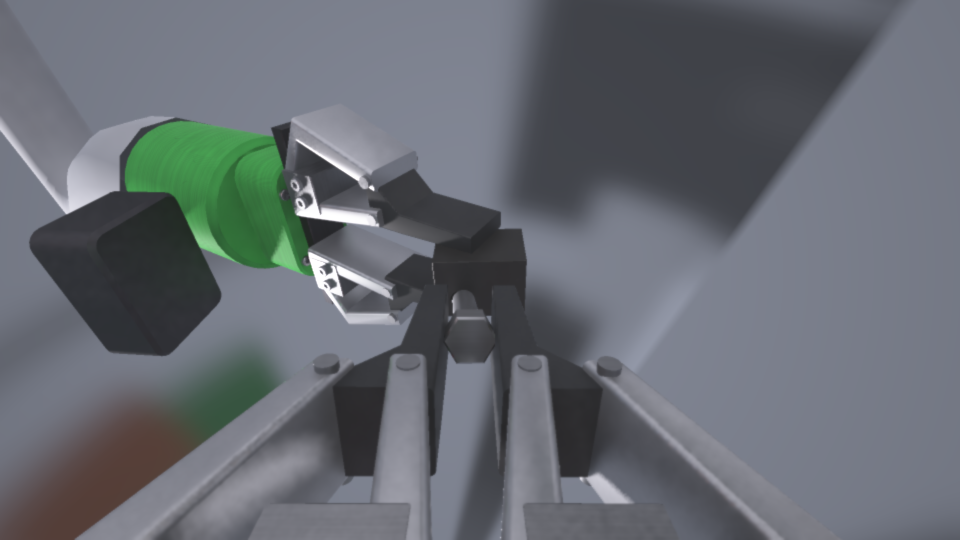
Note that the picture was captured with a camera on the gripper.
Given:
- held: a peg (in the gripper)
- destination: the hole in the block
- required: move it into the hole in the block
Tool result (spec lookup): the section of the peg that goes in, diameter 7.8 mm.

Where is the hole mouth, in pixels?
(461, 299)

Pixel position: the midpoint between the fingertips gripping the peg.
(469, 319)

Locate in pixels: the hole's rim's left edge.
(450, 298)

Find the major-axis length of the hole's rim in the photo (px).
23

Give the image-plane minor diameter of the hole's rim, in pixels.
18

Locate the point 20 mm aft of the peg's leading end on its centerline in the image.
(466, 314)

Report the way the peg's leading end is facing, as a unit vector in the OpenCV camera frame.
[-0.08, -0.14, 0.99]

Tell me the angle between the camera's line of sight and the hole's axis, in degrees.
39

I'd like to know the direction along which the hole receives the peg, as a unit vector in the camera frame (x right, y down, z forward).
[0.00, -0.57, 0.82]

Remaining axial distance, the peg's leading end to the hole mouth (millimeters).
1.9 mm

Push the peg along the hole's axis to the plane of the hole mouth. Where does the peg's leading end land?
(463, 297)

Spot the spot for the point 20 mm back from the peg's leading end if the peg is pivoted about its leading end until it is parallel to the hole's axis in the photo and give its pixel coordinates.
(461, 340)

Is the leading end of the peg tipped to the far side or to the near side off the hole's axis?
far side

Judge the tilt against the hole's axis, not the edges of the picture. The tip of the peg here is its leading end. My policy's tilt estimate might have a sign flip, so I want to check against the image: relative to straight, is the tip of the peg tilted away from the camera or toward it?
The tip is tilted away from the camera.

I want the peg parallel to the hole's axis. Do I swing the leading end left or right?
right

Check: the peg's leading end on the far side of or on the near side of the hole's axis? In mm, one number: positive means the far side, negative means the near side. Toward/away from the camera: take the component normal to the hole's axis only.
-1.1

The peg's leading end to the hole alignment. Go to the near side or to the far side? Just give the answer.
far side
